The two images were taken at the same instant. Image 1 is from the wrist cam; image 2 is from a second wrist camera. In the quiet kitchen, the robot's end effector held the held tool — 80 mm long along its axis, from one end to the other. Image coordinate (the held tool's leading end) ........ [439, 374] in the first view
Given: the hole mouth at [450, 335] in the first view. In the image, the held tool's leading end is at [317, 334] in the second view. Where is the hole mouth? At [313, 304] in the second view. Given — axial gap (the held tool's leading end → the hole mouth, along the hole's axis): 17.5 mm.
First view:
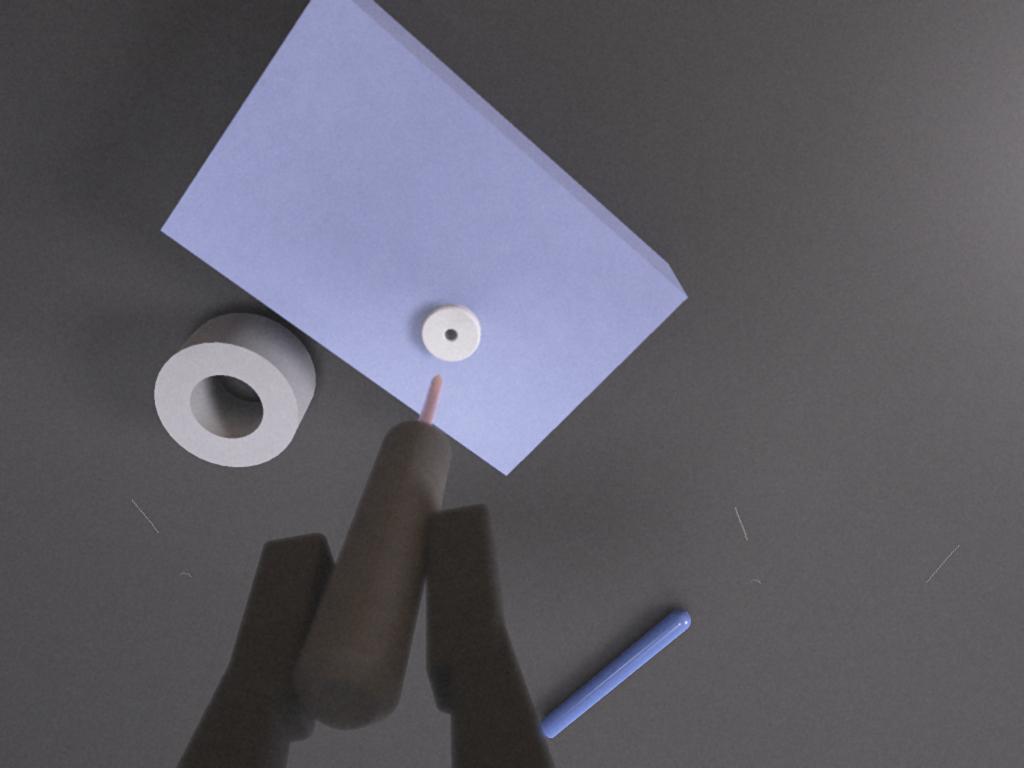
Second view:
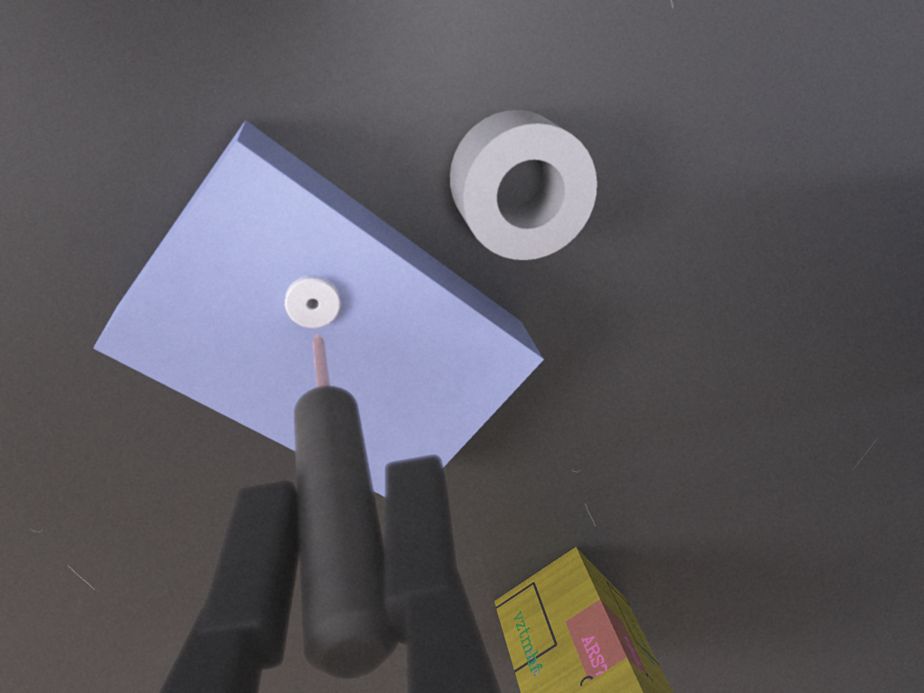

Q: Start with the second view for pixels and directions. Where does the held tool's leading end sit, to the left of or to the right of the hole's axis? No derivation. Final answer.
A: right
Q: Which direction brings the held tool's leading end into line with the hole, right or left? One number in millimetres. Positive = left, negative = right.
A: +0.9
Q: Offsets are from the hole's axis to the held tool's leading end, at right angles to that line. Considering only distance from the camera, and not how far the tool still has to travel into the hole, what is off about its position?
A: It is too close to the camera
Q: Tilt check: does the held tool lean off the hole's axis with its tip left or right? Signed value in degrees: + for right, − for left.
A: -2
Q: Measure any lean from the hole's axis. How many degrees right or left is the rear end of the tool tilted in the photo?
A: 2° right.
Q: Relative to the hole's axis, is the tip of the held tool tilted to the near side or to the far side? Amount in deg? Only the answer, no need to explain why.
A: 1 degree to the near side
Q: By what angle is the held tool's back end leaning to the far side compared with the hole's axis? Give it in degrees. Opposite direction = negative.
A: +1
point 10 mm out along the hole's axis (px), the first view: [447, 354]
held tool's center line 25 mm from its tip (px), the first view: [420, 437]
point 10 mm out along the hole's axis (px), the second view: [313, 322]
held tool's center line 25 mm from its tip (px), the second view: [324, 398]
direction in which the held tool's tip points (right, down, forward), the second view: [-0.23, -0.49, 0.84]
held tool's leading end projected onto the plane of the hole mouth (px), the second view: [317, 300]
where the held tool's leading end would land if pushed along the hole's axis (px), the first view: [446, 338]
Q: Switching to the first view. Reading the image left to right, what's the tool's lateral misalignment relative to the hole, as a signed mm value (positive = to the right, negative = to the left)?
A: -0.8 mm
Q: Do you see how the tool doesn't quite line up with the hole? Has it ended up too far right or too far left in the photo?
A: It's ended up too far left.
